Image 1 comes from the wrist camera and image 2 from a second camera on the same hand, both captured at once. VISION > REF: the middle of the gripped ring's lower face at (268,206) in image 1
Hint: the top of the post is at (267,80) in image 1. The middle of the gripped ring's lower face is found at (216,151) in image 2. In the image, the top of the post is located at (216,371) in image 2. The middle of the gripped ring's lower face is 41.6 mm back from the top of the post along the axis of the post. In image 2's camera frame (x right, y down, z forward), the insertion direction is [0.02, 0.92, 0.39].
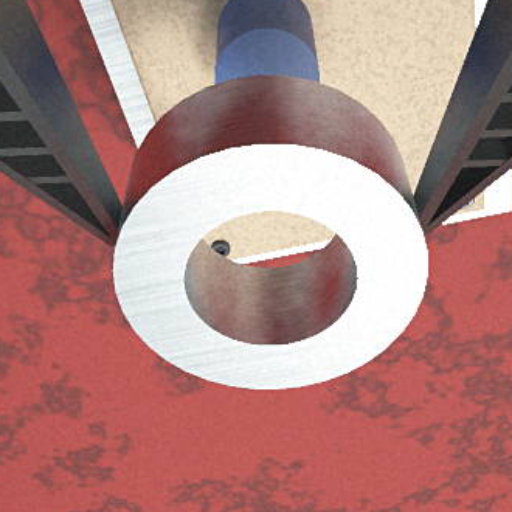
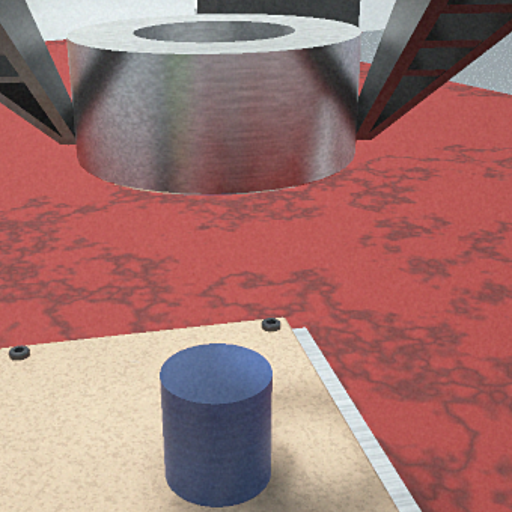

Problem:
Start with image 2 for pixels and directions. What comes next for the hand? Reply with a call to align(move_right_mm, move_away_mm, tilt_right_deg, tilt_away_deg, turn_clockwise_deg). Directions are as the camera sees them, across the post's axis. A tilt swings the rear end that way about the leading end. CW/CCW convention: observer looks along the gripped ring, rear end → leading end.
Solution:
align(-0.8, -1.4, 0, 0, 0)
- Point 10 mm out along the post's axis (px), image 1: (268,104)
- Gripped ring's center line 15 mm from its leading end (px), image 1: (270,264)
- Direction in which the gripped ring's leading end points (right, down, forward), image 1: [-0.03, -0.70, 0.71]
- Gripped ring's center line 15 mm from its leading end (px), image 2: (214,59)
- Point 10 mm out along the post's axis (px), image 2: (215,323)
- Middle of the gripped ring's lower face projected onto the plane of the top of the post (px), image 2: (220,367)
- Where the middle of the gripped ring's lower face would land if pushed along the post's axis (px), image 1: (263,87)
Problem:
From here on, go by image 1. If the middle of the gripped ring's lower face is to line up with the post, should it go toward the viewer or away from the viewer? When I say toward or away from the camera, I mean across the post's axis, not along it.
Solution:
Toward
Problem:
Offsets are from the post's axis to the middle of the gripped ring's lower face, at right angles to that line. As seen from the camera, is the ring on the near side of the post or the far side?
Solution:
far
